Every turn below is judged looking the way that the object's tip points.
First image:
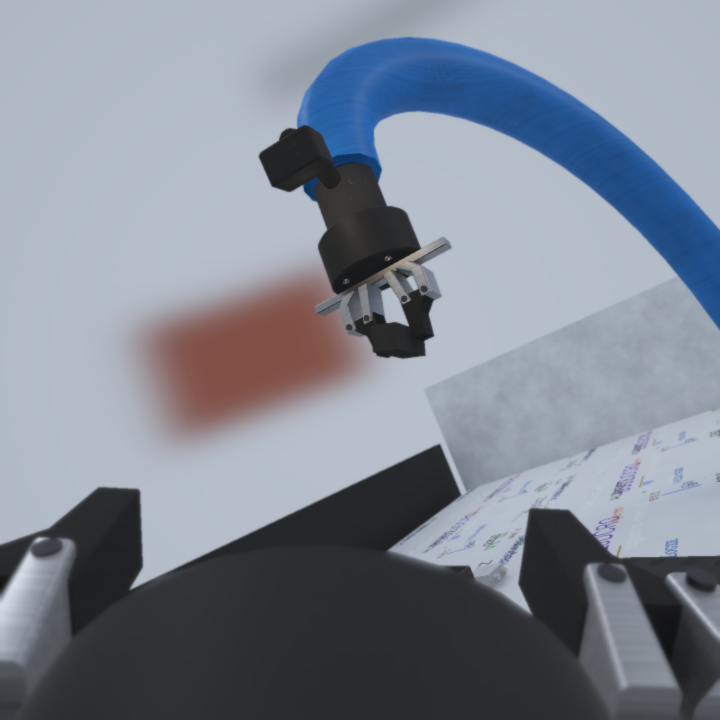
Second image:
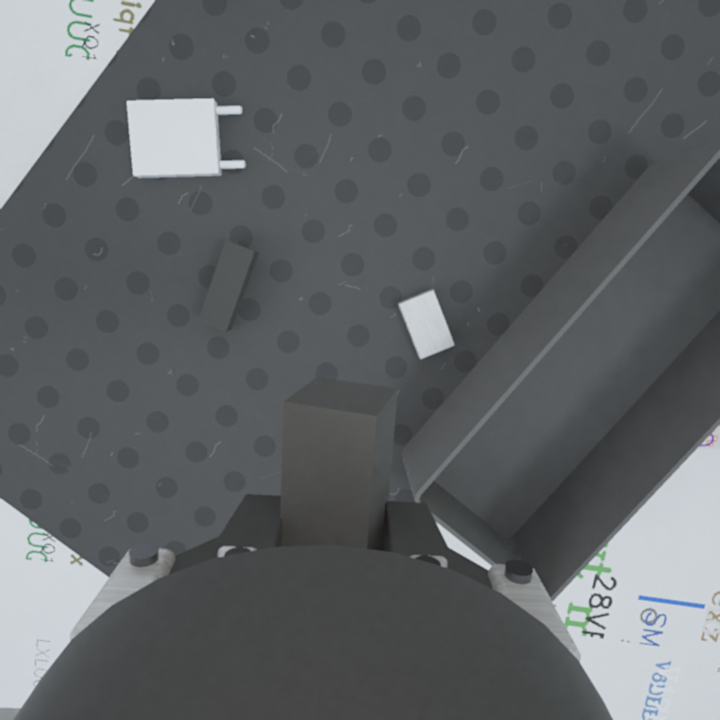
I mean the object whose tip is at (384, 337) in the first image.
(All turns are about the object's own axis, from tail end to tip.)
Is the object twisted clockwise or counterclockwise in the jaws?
Counterclockwise

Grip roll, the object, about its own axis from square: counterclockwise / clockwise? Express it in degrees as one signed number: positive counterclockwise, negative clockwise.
17
